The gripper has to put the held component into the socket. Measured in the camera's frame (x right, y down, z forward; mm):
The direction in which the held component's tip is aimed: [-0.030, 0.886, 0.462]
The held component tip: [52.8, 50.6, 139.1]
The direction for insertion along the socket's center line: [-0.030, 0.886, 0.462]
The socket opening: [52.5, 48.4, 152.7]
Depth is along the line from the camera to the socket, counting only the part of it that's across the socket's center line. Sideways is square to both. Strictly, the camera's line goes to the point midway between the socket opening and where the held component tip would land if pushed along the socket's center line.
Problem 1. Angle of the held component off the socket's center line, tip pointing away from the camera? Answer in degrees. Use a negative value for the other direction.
0

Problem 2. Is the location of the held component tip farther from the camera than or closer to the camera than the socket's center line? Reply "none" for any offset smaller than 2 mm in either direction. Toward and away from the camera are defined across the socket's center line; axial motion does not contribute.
closer

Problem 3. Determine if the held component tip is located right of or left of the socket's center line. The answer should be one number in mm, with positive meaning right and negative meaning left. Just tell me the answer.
6.2
